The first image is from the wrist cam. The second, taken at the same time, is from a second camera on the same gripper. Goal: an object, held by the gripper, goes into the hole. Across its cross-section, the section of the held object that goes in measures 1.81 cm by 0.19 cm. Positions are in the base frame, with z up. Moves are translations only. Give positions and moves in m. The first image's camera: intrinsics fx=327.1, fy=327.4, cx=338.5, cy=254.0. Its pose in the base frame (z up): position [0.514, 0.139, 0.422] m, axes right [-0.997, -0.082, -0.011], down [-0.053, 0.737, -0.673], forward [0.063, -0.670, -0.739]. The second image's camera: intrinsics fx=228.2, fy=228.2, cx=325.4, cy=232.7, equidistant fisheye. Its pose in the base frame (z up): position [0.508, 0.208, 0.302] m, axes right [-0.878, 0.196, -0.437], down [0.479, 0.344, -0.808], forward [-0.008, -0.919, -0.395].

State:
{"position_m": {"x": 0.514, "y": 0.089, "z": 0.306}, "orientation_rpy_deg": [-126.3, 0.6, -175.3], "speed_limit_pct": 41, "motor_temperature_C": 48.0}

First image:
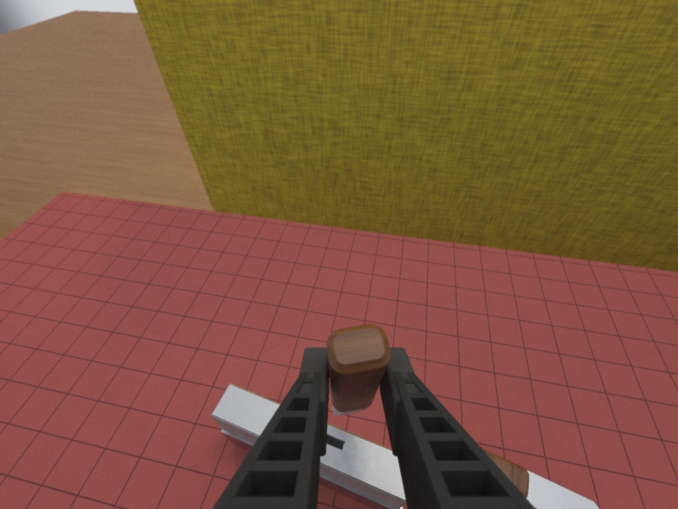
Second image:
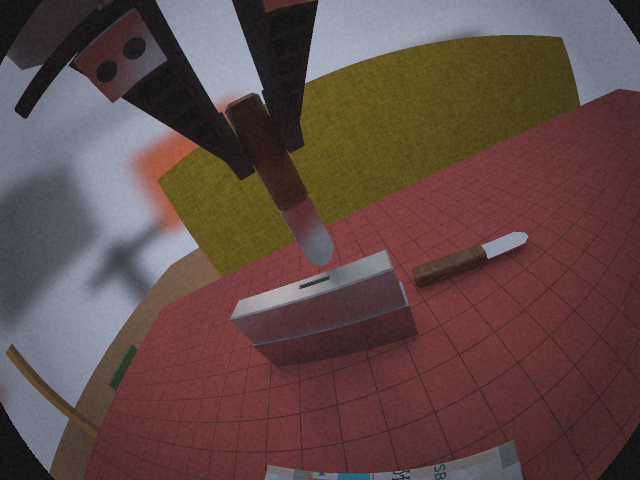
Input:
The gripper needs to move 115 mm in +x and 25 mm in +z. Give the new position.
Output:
{"x": 0.629, "y": 0.089, "z": 0.331}
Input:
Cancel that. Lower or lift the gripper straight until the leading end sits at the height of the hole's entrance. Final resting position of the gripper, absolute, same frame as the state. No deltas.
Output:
{"x": 0.514, "y": 0.089, "z": 0.306}
